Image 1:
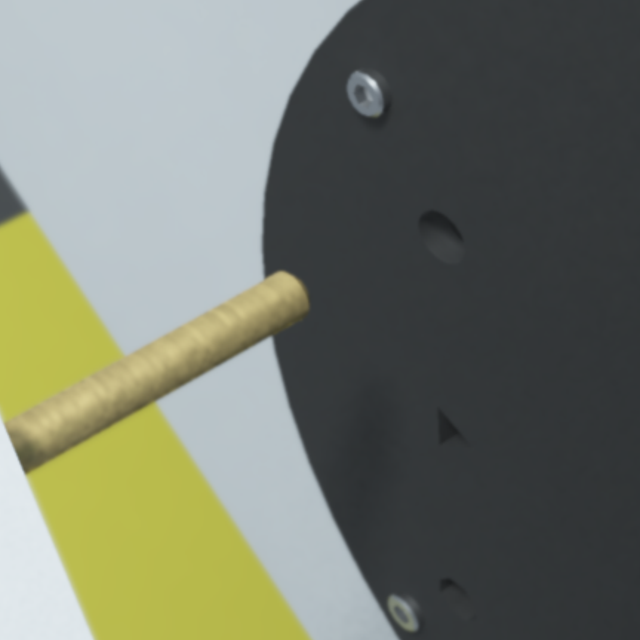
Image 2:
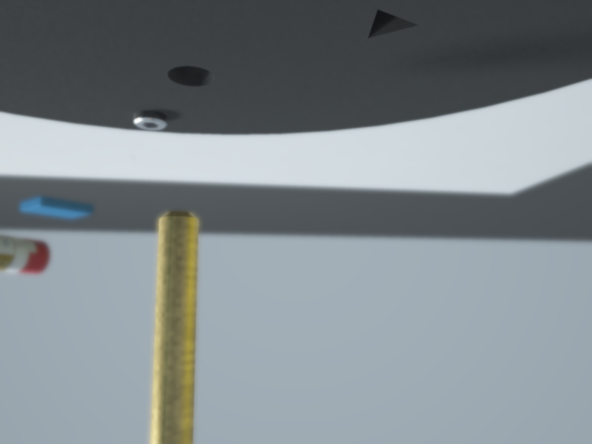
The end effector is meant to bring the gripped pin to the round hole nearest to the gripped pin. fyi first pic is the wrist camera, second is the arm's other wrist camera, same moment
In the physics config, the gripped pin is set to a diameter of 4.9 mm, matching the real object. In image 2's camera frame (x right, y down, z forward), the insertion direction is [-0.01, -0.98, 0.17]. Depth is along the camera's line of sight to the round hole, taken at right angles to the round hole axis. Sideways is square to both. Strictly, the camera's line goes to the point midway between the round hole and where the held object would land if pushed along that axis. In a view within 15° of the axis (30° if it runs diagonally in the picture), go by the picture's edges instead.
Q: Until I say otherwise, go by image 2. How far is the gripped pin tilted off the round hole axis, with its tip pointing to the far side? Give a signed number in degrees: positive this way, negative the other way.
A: -0.1
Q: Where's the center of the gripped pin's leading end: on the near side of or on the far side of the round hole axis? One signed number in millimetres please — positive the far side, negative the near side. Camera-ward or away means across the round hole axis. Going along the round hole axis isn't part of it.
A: 2.1
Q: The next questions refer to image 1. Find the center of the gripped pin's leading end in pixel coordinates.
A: (297, 291)
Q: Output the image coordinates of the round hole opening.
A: (441, 237)
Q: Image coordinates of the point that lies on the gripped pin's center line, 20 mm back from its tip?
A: (128, 385)
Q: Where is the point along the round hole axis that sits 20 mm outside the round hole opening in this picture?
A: (286, 325)
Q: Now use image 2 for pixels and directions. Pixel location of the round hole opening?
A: (191, 76)
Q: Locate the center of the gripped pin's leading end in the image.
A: (179, 213)
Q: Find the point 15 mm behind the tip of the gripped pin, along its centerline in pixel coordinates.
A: (175, 335)
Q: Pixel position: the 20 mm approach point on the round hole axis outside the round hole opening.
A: (186, 231)
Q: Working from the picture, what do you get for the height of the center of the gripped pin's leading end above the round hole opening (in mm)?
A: 17.4
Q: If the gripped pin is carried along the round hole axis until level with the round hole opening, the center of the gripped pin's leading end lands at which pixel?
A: (183, 83)
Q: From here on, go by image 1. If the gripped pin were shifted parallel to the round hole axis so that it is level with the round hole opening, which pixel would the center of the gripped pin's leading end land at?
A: (432, 215)
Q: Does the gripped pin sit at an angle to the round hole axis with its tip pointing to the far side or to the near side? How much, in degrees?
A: 0.0°
